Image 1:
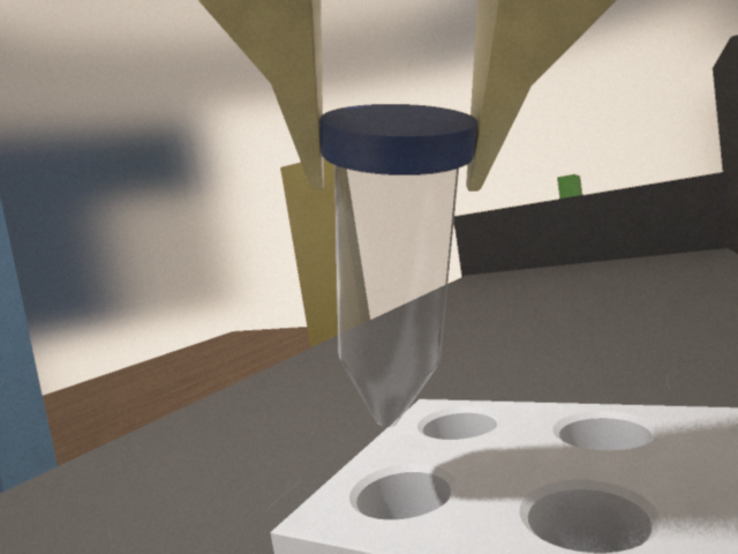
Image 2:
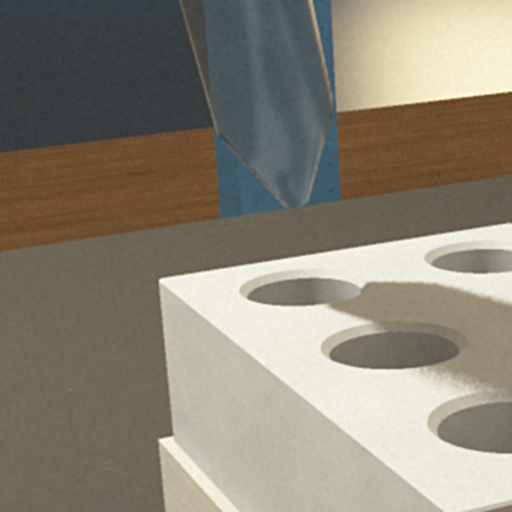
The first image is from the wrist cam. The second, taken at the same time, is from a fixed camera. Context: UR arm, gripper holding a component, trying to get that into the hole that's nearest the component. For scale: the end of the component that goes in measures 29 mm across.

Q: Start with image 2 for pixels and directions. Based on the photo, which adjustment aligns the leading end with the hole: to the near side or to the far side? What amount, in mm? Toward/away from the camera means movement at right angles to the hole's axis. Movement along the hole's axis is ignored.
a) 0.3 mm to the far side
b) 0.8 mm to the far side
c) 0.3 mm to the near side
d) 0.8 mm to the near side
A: d
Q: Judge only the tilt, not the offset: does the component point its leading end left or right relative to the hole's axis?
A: Right
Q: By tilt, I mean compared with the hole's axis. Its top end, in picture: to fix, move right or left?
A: right
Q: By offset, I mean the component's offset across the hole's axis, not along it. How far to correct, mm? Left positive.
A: -1.0 mm
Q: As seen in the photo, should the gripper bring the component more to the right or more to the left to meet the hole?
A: It should bring it more to the right.
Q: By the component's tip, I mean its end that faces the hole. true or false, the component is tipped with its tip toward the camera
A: false
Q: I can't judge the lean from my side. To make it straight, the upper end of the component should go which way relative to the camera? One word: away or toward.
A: away
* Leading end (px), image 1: (387, 418)
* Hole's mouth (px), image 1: (402, 488)
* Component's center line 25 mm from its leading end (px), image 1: (389, 353)
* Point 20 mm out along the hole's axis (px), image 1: (392, 427)
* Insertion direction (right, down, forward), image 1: [0.15, 0.98, 0.08]
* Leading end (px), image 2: (294, 199)
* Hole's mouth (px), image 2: (304, 286)
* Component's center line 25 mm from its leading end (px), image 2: (275, 118)
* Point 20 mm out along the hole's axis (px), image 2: (299, 210)
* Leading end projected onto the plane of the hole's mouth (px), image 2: (300, 286)
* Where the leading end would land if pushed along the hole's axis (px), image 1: (398, 489)
